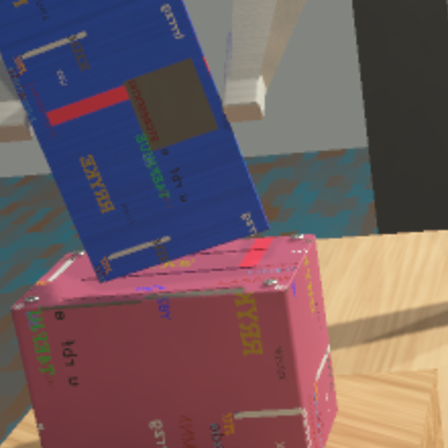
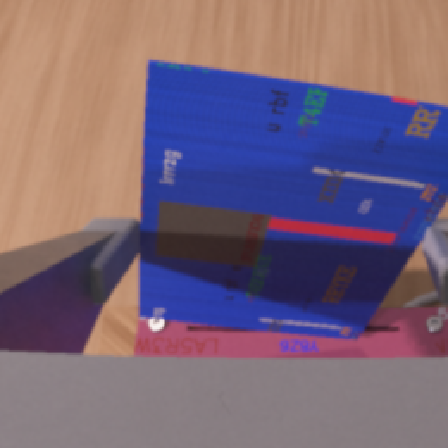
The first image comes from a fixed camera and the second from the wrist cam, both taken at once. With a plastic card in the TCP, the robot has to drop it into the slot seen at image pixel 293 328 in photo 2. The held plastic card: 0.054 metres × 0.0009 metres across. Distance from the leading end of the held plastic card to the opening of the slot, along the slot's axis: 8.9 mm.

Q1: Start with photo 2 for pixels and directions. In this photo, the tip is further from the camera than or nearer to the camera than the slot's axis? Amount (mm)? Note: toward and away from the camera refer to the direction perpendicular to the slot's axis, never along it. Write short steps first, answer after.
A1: Photo 2: tip at (249, 328), slot at (293, 328)
Photo 1: tip at (183, 256), slot at (150, 293)
Let g be the gap along the axis, d the offset away from photo 2's camera, and s the offset to the right in photo 2
s ≈ -10.9 mm
In photo 2 it looks 1.0 mm out along the axis: 0.43 g + 0.9 d + 0.06 s = 1.0
In photo 1 it looks 8.8 mm out along the axis: 0.96 g - 0.28 d + 0.04 s = 8.8
Solving: g = 8.9 mm, d = -2.4 mm
Final answer: Nearer, 2.4 mm

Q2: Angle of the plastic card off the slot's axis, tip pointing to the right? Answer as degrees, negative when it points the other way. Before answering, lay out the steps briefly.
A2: Tip at (249, 328)
50 mm back along its center line: (286, 217)
If it were straight, that would be at (224, 211)
The difference has a component of 60.0 px to the right
At about 5.39 px/mm, that's 60.0 / 5.39 = 11.1 mm
Its back end leans asin(11.1 / 50) = 13° that way, so its tip points to the left
Final answer: -13

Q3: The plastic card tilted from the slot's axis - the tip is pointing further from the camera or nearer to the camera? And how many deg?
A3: Further, 3°
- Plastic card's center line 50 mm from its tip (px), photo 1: (115, 88)
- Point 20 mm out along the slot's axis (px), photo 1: (138, 225)
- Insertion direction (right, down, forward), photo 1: [0.11, 0.90, 0.42]
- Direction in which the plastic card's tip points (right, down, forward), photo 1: [0.33, 0.87, 0.37]
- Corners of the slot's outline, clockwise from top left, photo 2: (192, 325), (395, 325), (395, 329), (192, 329)
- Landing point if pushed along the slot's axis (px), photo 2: (252, 343)
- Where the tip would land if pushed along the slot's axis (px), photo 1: (188, 286)

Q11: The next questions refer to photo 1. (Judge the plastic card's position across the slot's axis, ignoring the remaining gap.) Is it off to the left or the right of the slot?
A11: right

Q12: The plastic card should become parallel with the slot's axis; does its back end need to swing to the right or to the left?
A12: Right

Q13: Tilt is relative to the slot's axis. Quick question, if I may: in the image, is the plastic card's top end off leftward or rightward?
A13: It is off 12° leftward.
